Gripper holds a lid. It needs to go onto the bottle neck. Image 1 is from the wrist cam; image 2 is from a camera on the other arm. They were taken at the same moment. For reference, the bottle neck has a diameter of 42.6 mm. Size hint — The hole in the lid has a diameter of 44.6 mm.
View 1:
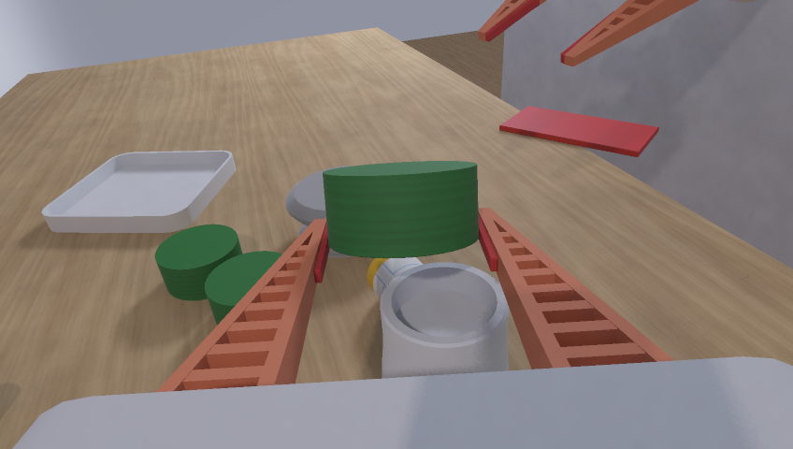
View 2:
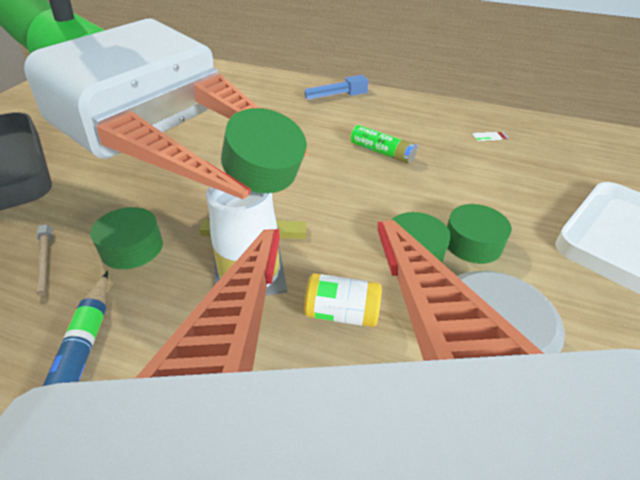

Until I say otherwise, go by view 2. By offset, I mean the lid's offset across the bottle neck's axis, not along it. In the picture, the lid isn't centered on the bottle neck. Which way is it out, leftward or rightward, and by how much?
Rightward, 15.1 mm
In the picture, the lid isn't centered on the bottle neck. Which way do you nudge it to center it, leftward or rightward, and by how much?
Leftward, 15.1 mm
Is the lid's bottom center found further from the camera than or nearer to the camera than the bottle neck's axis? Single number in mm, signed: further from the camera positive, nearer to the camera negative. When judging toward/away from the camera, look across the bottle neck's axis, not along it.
1.5
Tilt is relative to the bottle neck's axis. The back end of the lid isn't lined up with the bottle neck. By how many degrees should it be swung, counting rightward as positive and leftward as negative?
-14°
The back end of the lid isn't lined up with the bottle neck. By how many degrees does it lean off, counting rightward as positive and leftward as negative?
+14°
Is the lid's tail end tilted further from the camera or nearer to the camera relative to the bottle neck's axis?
nearer
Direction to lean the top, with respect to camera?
Away from the camera.
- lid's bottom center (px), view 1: (403, 239)
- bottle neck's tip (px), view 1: (443, 298)
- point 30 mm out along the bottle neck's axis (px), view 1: (442, 222)
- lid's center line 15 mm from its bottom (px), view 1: (401, 193)
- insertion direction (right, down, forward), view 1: [0.07, 0.84, 0.54]
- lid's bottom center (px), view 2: (259, 163)
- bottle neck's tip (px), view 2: (238, 190)
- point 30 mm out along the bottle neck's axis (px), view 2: (233, 150)
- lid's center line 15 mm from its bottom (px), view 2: (264, 146)
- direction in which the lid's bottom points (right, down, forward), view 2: [-0.30, 0.53, 0.80]
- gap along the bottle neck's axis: 18.6 mm
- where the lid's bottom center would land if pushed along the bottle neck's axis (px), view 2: (261, 187)
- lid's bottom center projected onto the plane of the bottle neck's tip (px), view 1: (406, 283)
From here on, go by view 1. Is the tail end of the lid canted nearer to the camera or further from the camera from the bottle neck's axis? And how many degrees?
21 degrees further
